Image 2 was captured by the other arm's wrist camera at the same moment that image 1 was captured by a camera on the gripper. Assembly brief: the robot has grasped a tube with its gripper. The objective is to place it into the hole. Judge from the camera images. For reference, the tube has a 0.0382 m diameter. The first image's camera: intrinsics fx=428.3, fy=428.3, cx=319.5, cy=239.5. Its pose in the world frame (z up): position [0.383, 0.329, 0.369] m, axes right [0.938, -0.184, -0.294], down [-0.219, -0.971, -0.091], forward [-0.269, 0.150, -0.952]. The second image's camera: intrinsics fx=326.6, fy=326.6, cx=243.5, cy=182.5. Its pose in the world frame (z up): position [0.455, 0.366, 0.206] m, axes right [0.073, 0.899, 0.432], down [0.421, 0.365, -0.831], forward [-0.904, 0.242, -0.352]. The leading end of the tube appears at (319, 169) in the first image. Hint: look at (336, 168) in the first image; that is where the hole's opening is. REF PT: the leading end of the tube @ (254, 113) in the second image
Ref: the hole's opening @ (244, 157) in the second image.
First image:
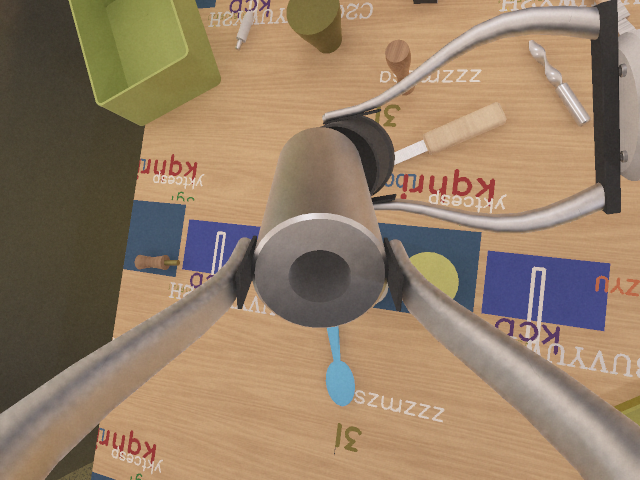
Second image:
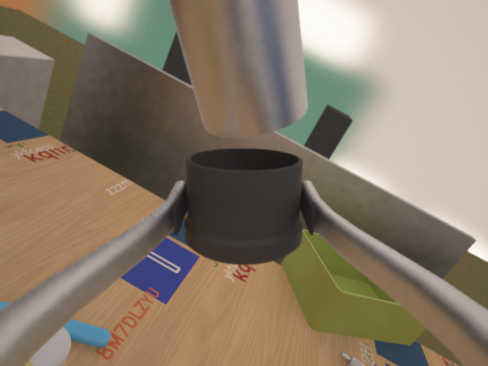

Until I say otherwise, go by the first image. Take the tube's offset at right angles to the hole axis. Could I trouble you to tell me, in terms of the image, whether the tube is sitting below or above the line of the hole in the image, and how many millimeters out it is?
Above, 2.9 mm
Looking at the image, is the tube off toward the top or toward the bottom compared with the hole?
It's off toward the top of the image.
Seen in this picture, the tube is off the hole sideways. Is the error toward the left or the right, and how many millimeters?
Toward the left, 3.0 mm
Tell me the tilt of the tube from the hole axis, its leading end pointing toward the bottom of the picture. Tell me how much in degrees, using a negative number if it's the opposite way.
-7
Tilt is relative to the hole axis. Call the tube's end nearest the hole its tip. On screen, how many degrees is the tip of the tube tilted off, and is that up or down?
7°, up
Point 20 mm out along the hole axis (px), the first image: (322, 177)
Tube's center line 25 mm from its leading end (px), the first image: (319, 190)
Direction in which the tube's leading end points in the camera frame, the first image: [0.00, -0.48, 0.87]
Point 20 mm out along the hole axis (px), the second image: (245, 102)
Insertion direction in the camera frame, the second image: [-0.01, 0.96, 0.27]
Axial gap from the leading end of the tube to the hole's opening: 16.0 mm
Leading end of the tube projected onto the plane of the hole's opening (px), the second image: (253, 156)
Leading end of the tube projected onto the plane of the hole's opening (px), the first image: (330, 162)
